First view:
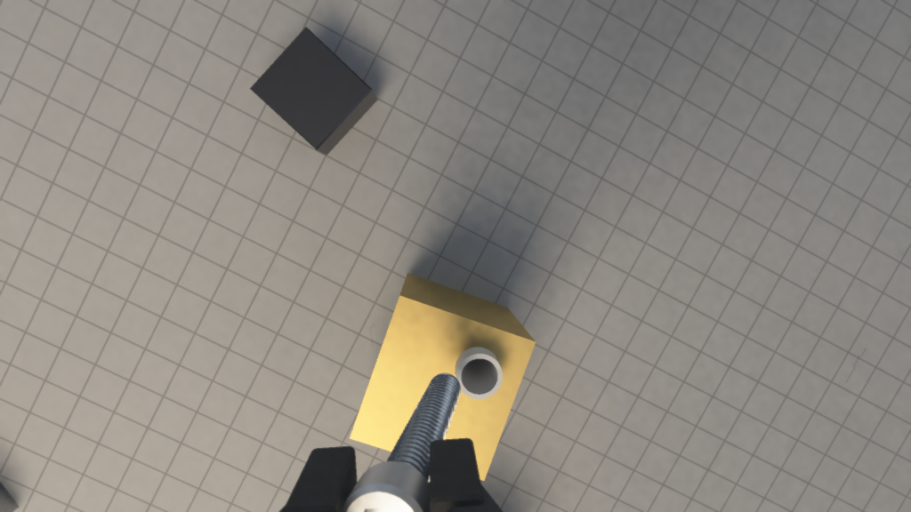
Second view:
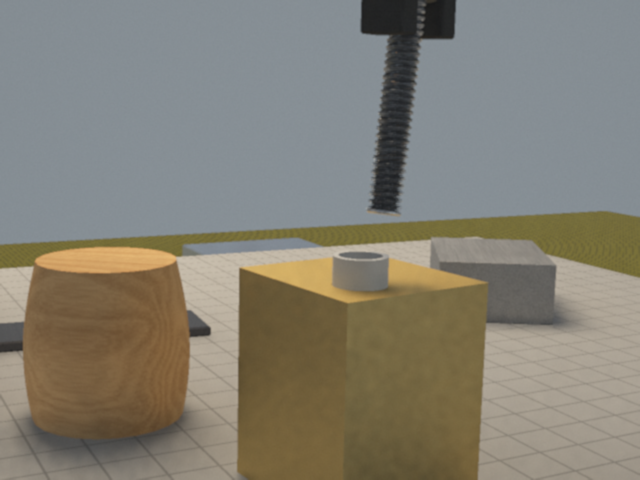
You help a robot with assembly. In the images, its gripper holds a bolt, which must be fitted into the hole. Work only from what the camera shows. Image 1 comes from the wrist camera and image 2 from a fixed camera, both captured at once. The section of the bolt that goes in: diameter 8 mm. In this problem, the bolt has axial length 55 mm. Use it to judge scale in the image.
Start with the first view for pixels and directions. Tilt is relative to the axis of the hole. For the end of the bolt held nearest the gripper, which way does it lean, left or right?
left
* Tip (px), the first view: [445, 387]
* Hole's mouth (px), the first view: [479, 376]
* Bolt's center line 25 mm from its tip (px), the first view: [425, 432]
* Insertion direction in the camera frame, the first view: [-0.05, -0.09, 0.99]
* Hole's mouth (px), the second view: [360, 255]
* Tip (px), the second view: [383, 214]
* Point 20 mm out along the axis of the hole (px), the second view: [363, 161]
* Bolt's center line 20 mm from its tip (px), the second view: [394, 123]
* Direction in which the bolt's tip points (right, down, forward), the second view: [-0.12, 0.99, 0.00]
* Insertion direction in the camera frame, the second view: [-0.02, 0.99, 0.16]
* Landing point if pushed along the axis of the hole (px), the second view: [382, 249]
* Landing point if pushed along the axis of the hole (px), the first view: [444, 377]

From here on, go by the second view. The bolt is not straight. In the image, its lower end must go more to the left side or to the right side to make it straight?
right
